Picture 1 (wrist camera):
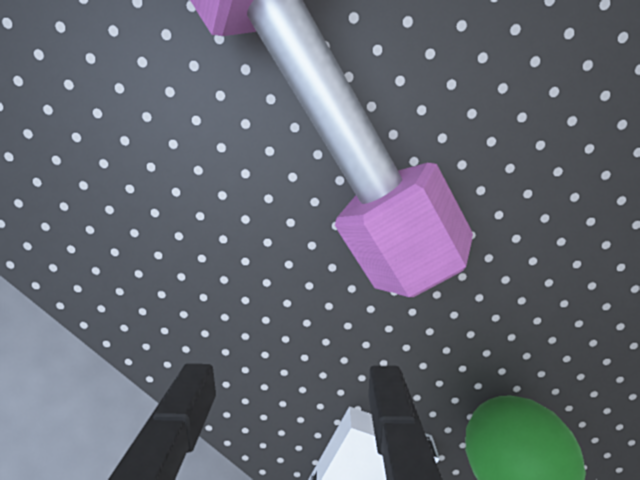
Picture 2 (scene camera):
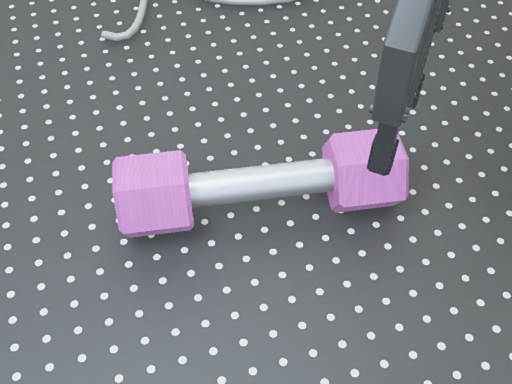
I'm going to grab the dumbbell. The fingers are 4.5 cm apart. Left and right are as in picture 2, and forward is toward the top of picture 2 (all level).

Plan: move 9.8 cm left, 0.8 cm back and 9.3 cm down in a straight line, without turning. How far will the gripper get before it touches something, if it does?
All the way
